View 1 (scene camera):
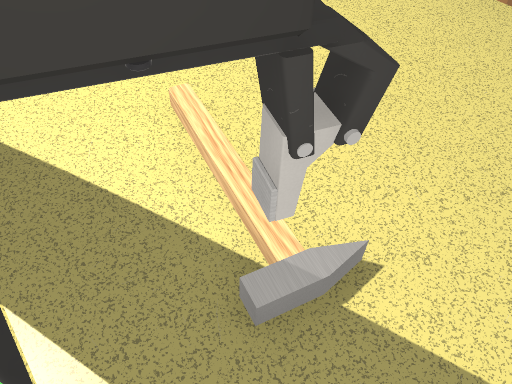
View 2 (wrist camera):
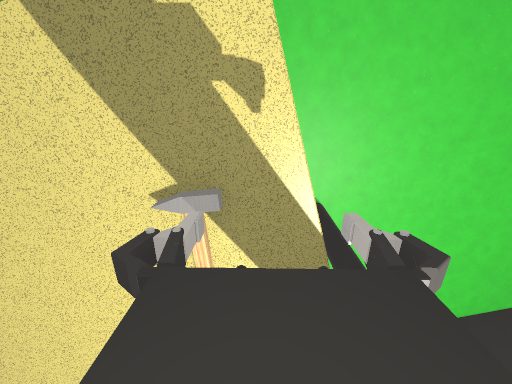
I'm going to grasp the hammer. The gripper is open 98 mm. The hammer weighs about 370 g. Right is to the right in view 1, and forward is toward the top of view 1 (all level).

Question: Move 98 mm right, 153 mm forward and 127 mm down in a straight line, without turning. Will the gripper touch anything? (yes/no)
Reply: no
